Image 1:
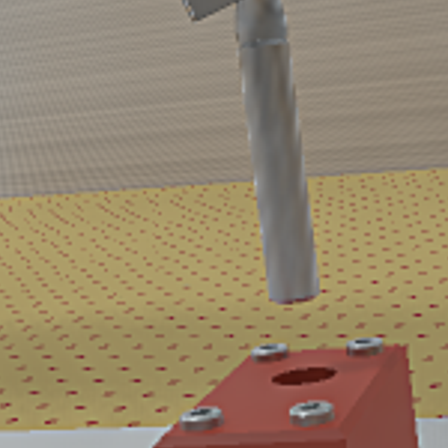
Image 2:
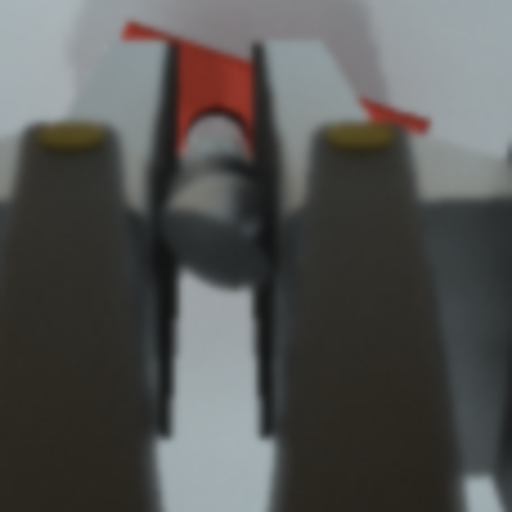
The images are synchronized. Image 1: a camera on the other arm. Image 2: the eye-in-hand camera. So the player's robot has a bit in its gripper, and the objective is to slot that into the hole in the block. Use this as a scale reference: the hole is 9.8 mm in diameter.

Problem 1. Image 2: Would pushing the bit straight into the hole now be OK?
Yes. It's lined up and straight, so slide it straight in.
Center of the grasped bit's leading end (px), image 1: [295, 299]
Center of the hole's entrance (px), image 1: [303, 376]
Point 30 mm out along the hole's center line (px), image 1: [278, 175]
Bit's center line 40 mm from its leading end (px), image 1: [261, 26]
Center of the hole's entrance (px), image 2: [217, 139]
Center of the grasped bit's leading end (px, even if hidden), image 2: [215, 143]
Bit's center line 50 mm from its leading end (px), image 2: [215, 184]
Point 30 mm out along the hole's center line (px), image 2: [218, 157]
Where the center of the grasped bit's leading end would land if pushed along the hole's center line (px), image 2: [215, 137]
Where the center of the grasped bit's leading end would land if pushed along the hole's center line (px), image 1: [305, 375]
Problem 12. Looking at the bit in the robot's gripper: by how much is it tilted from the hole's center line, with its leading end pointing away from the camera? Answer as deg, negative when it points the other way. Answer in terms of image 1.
0
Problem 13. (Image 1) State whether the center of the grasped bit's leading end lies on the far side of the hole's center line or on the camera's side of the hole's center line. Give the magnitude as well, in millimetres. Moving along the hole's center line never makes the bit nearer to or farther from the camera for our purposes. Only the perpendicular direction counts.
Far side, 0.4 mm
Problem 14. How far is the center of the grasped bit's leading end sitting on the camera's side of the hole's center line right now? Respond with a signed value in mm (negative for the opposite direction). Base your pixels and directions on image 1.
-0.4
